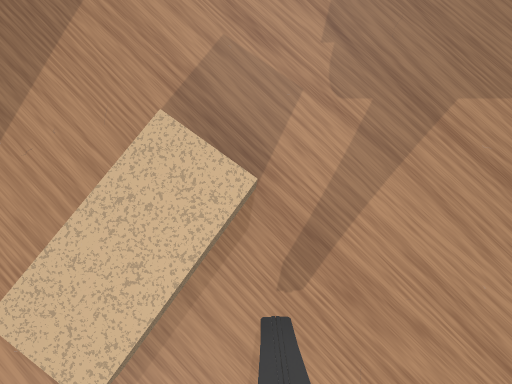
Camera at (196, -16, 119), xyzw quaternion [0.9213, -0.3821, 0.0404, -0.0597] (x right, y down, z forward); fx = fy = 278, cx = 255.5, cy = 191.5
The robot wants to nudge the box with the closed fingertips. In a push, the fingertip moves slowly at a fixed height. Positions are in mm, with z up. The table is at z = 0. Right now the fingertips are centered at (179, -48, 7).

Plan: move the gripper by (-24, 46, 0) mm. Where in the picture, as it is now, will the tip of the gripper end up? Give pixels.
(145, 281)

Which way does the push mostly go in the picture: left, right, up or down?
left

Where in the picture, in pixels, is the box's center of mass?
(139, 245)

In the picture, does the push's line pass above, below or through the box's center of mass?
Below it

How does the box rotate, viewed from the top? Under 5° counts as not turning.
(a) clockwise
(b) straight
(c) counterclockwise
a
